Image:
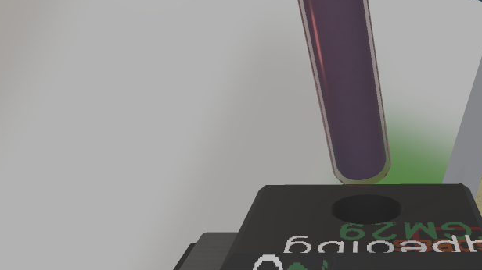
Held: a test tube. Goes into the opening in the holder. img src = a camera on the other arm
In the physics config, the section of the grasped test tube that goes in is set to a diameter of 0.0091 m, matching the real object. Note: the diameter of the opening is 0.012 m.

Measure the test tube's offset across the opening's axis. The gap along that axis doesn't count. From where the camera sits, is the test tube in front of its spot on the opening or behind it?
in front

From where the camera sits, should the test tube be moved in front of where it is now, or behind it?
behind

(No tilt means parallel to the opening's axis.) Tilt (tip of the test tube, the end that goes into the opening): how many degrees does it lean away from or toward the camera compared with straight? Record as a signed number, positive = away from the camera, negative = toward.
16°

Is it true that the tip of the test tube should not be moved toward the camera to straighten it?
No

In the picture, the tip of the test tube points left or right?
right

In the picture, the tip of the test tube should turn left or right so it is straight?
left

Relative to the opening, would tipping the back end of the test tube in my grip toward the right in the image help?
Yes
